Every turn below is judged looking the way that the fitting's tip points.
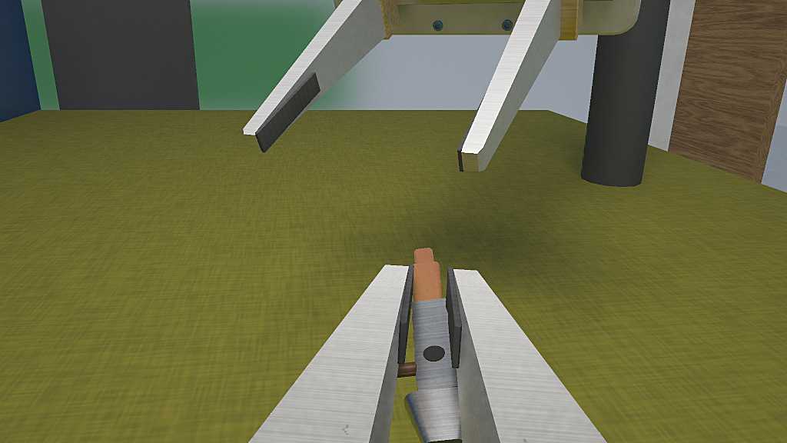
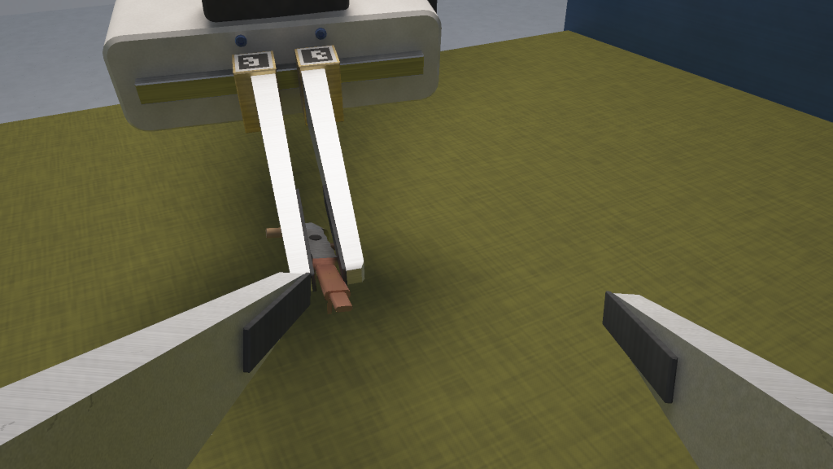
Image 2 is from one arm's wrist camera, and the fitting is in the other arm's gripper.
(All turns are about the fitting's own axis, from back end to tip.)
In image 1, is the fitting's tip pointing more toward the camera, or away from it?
away
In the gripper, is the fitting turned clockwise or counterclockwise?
counterclockwise
